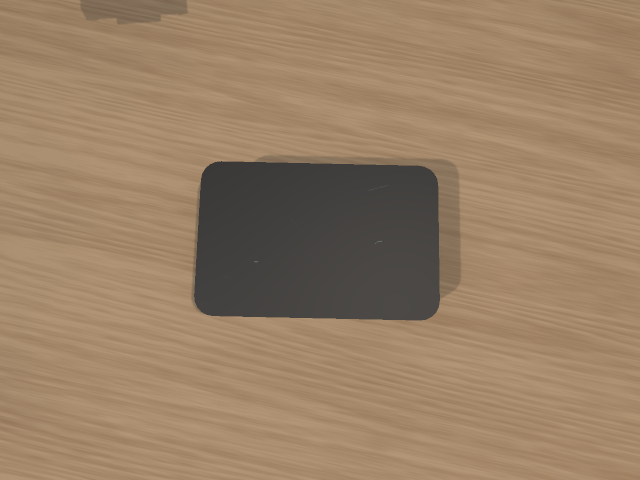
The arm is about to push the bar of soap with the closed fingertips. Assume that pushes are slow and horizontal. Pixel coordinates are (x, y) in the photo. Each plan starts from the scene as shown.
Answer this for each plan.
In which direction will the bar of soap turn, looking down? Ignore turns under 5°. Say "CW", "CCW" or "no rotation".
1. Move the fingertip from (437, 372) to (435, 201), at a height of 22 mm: CCW
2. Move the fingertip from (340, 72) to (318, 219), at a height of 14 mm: no rotation
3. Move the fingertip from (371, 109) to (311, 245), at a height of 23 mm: no rotation
